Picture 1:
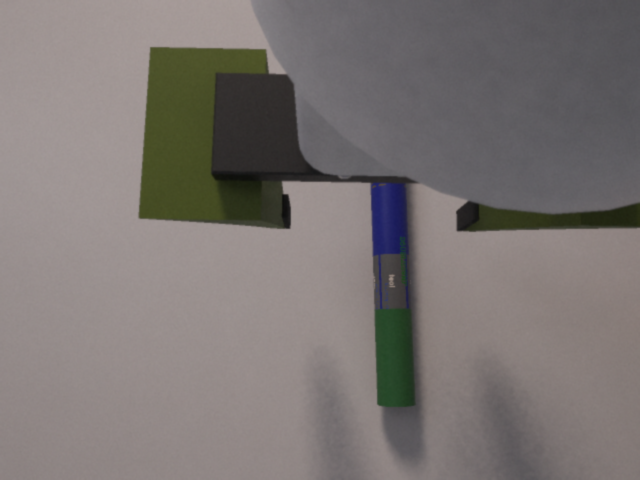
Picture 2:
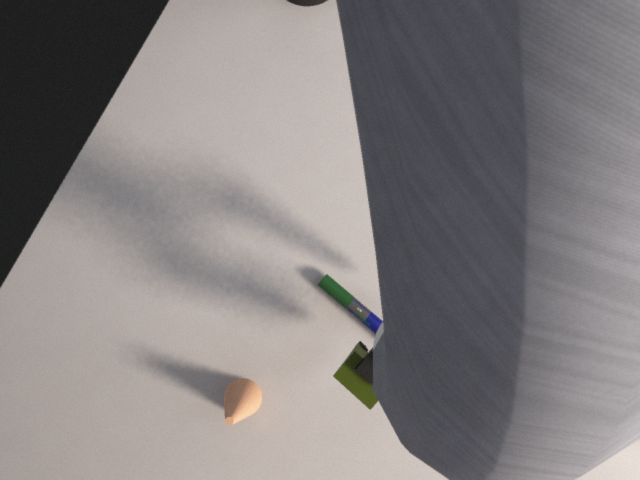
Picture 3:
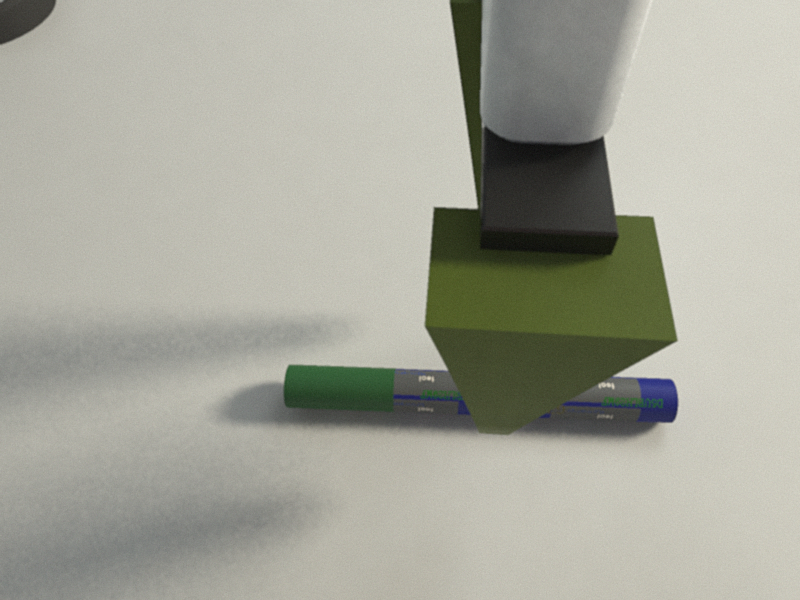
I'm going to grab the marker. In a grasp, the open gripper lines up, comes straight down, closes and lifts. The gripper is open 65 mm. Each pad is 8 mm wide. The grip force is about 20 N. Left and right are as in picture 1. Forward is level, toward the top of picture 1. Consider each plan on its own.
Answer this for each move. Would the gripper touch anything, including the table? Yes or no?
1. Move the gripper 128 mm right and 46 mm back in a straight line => Yes
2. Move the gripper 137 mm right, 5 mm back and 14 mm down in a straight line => No
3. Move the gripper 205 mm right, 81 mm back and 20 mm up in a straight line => Yes
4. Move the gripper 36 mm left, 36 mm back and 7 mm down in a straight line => No
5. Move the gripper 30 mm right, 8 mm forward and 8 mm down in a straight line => No
